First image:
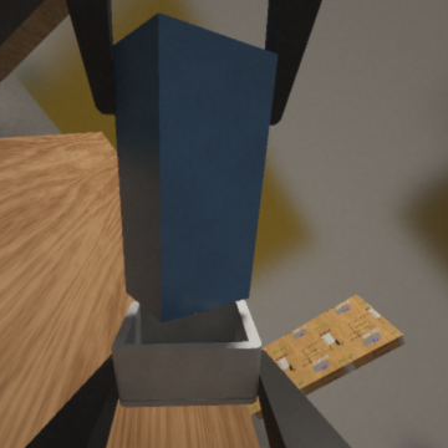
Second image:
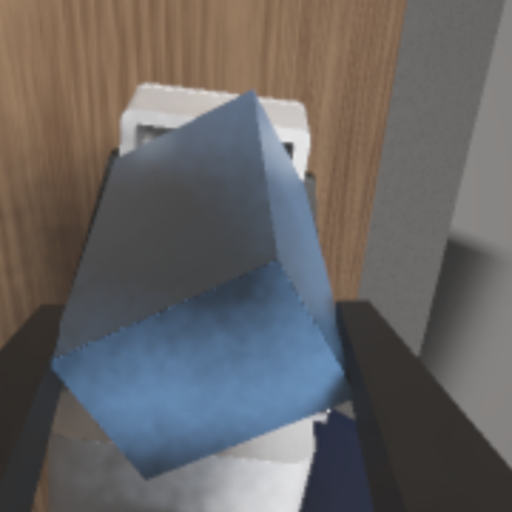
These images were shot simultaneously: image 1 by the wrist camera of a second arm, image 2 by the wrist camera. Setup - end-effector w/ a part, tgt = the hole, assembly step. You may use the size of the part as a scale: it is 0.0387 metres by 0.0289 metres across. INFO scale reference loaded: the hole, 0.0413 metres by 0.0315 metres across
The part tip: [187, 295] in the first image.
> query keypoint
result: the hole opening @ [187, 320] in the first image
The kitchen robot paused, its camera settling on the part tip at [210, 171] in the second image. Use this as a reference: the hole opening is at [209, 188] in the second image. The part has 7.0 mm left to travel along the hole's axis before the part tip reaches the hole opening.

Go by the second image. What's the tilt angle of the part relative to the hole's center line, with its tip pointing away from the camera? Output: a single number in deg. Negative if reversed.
0
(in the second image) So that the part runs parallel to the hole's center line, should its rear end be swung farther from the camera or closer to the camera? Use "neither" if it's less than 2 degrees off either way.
neither
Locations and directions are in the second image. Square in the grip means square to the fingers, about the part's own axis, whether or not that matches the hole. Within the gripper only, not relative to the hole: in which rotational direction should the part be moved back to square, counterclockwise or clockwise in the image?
Clockwise
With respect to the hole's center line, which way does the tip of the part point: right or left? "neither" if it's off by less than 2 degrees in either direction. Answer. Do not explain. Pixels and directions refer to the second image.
left
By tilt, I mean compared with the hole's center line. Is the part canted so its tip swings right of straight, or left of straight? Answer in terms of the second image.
Left
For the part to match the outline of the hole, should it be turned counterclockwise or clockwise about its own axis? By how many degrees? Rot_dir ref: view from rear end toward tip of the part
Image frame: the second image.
34 degrees clockwise
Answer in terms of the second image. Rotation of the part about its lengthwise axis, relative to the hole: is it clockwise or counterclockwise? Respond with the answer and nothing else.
counterclockwise
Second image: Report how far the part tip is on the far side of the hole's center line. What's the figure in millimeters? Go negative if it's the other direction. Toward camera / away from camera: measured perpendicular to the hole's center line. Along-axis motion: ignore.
-8
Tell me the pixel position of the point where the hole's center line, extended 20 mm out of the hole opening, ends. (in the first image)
[185, 270]
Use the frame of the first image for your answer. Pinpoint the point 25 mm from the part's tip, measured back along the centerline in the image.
[189, 231]
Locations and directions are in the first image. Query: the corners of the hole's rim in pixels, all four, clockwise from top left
[139, 304], [236, 302], [249, 341], [123, 344]
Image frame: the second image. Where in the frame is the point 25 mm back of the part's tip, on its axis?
[209, 218]
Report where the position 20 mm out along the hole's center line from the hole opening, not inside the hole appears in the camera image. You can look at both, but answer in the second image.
[204, 223]
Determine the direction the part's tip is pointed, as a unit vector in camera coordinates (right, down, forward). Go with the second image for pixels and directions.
[-0.01, -0.45, 0.89]
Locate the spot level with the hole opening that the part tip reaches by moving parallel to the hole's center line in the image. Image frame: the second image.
[212, 161]
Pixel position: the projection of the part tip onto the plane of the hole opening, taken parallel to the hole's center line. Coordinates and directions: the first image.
[187, 311]
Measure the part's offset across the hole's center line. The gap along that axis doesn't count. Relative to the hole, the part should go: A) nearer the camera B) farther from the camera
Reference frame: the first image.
A
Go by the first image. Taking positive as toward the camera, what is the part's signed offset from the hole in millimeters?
-8 mm
